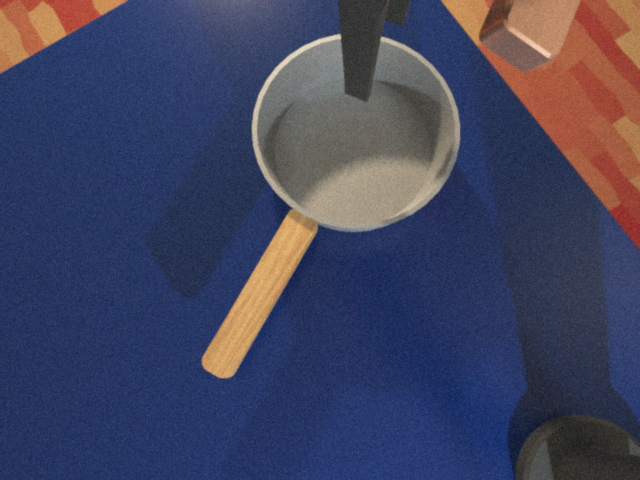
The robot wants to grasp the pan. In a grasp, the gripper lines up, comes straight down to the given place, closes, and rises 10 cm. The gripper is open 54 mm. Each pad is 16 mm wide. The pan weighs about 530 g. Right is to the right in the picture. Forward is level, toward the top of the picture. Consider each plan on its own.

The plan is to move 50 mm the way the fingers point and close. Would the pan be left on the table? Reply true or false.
true

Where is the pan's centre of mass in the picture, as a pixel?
(348, 153)

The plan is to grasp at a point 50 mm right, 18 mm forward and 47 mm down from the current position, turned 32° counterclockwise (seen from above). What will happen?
A finger hits the pan on the way in.

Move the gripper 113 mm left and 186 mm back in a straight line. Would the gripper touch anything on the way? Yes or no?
No
